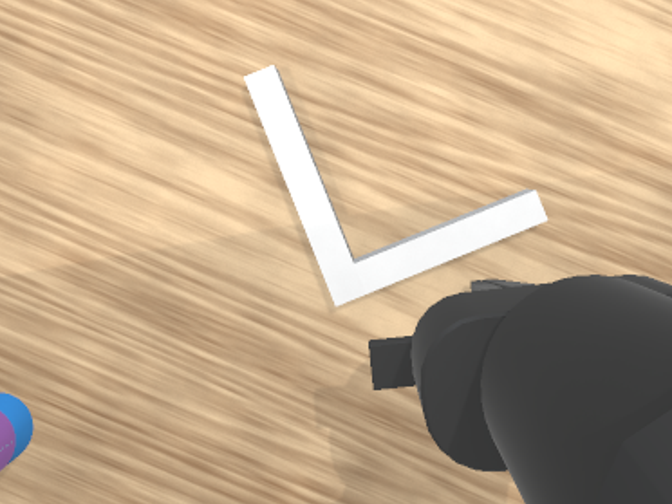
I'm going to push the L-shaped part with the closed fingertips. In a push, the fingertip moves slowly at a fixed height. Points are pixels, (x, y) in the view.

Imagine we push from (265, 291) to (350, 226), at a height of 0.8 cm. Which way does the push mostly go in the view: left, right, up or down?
right

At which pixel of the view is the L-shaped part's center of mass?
(369, 209)

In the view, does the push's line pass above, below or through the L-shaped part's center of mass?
Through it

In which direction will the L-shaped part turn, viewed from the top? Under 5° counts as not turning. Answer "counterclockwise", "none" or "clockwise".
none
